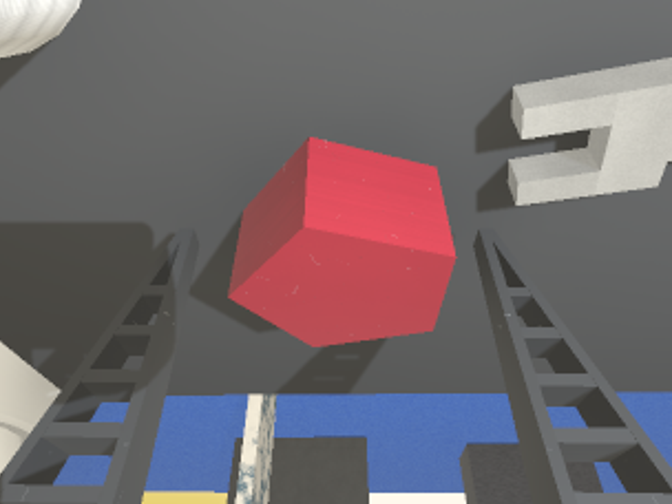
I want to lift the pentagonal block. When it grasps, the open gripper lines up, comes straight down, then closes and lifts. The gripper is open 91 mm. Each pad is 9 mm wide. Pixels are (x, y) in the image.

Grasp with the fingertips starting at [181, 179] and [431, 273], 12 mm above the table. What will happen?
It's held firmly, and lifts cleanly.
